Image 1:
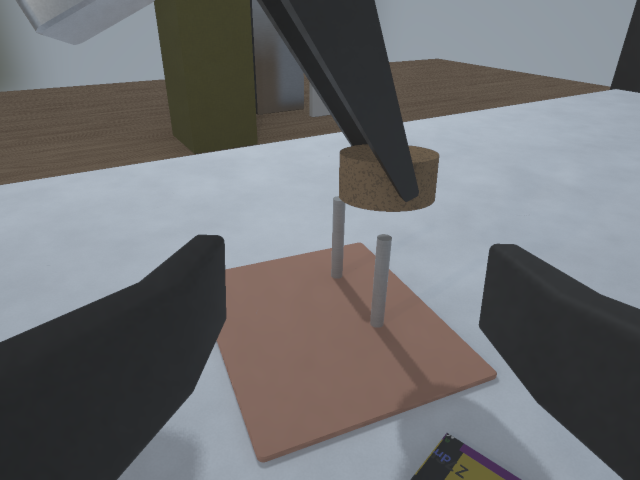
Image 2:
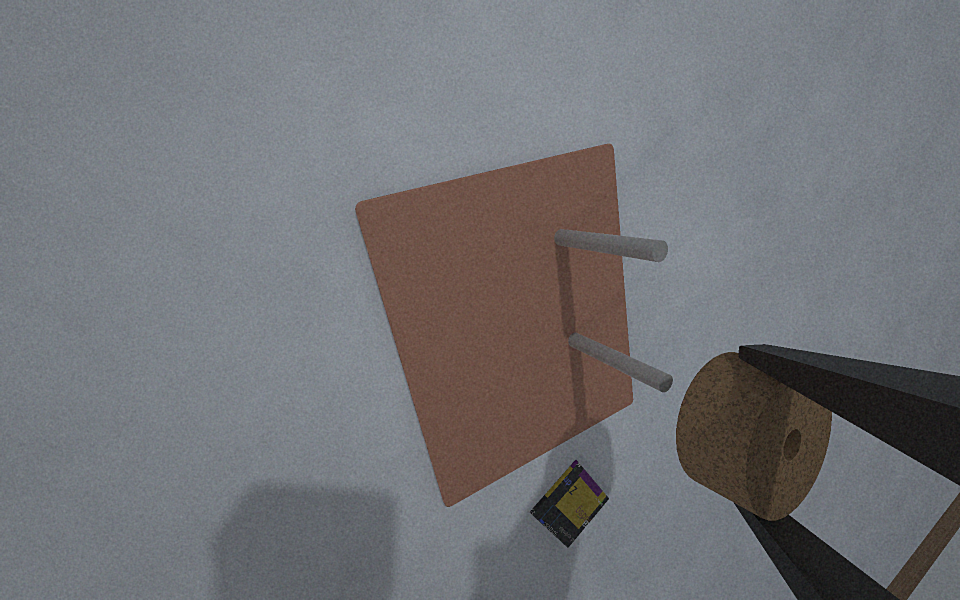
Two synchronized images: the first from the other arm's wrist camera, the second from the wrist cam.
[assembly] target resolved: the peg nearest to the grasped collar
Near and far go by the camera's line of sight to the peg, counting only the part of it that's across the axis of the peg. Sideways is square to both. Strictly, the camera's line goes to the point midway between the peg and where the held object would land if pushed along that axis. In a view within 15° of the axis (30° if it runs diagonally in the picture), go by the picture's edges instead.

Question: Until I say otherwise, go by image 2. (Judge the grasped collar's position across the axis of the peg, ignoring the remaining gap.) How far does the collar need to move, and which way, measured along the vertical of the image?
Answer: 2.2 mm toward the top

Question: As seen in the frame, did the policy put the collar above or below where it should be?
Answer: Below

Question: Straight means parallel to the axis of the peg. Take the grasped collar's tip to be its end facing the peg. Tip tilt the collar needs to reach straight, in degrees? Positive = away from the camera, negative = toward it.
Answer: -3°

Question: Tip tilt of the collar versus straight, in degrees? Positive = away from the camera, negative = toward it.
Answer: +3°

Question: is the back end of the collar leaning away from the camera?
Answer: no

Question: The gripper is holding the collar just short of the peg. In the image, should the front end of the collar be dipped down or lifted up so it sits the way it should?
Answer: up
